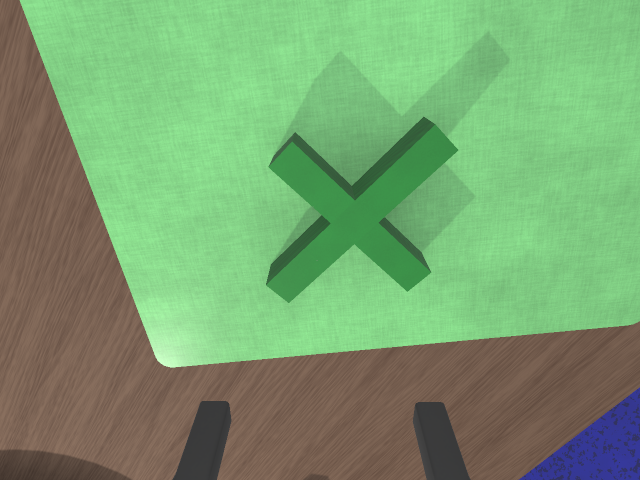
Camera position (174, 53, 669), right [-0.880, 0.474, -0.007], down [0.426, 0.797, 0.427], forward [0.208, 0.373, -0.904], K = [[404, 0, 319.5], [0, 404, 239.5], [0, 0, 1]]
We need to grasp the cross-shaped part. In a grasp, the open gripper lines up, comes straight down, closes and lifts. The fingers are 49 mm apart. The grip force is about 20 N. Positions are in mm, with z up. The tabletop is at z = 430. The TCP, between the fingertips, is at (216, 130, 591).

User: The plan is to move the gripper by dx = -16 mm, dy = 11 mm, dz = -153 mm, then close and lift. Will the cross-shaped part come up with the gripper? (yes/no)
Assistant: yes

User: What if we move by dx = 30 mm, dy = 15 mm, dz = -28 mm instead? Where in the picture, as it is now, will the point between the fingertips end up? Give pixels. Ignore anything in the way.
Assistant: (268, 402)

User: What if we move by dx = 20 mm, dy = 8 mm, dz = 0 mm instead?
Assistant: (273, 451)
